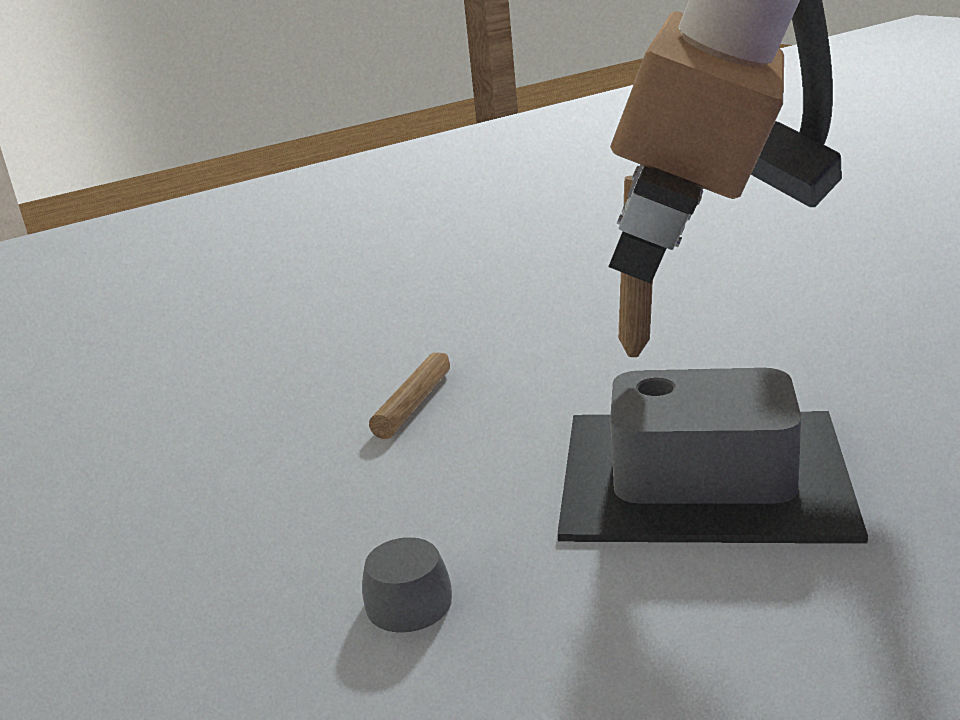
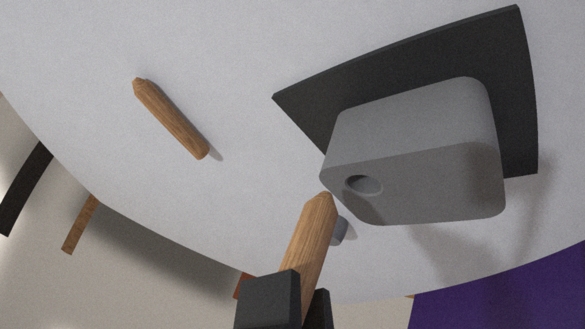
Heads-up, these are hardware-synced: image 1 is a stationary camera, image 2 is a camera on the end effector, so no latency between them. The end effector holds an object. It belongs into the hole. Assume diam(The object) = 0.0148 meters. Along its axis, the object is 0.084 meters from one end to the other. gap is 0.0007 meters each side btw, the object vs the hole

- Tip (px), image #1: (633, 355)
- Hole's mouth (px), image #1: (655, 386)
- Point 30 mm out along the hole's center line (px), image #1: (653, 327)
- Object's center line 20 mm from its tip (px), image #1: (635, 315)
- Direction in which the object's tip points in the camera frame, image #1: [0.01, 0.94, 0.34]
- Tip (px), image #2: (326, 194)
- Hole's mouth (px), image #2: (363, 186)
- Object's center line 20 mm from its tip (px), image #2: (313, 233)
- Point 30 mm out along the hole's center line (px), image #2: (349, 247)
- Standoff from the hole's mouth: 10 mm
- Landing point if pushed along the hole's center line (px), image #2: (332, 174)
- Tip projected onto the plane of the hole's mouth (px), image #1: (634, 375)
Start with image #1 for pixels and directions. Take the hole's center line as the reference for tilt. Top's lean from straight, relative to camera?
7° away from the camera.
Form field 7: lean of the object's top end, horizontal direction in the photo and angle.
Right, 4°
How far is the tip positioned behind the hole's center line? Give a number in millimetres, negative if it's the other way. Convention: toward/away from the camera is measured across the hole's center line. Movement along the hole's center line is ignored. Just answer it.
12
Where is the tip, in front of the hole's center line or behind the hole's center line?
Behind
